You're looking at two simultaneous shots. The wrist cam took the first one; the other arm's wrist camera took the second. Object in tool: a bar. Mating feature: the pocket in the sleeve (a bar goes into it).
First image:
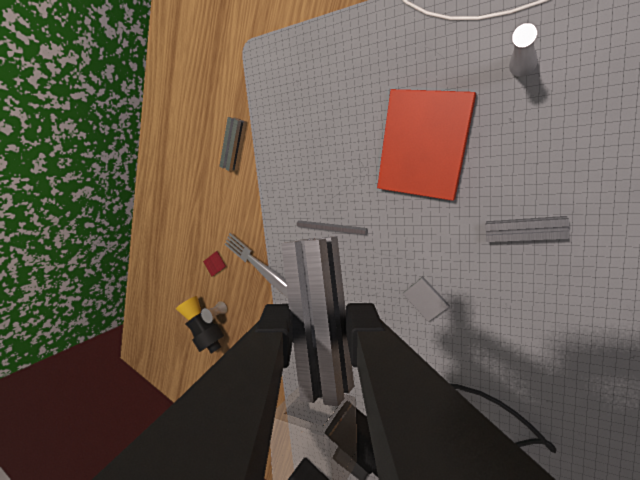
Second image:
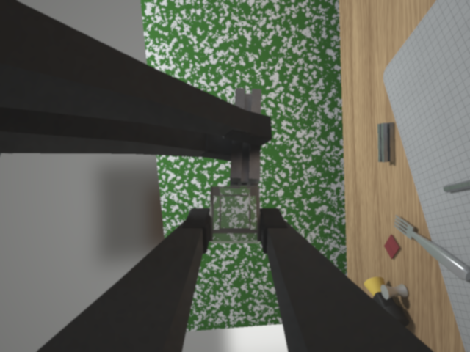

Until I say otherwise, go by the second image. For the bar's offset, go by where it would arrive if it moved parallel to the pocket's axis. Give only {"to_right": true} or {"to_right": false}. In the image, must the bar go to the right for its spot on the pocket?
{"to_right": false}
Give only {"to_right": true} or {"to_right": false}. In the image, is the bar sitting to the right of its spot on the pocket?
{"to_right": true}
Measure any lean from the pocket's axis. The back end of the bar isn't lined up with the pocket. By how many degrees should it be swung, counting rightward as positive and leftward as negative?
-3°
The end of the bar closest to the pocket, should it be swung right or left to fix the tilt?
It should be swung right.
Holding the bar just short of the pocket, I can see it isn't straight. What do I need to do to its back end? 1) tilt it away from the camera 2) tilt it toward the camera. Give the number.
2
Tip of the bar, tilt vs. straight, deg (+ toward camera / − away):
7°
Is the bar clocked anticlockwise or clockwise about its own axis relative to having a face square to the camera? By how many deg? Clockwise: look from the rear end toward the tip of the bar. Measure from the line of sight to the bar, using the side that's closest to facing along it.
2 degrees anticlockwise
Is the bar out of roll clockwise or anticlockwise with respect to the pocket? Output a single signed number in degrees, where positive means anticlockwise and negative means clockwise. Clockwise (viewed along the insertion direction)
1
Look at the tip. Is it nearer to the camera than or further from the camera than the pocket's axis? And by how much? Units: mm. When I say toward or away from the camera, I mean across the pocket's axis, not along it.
3.4 mm nearer
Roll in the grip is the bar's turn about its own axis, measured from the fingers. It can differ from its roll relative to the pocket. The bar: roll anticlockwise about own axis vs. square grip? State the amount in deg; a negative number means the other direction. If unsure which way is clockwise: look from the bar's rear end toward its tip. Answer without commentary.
-28
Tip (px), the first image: (327, 393)
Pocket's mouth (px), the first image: (313, 406)
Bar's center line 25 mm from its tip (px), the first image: (320, 327)
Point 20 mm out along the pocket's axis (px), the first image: (311, 354)
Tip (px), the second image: (244, 184)
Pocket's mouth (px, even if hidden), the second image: (234, 191)
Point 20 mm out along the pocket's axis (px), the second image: (234, 156)
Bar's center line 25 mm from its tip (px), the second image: (245, 142)
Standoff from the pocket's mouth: 3.2 mm
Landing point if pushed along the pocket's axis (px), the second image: (244, 189)
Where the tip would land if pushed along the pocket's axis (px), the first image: (328, 401)
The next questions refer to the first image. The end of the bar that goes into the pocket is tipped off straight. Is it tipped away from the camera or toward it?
toward
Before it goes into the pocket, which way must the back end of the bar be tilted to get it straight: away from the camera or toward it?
The back end must be tilted 6° toward the camera.
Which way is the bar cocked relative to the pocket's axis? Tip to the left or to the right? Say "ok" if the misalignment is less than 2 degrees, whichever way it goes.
Right
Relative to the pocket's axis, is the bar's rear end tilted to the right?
No
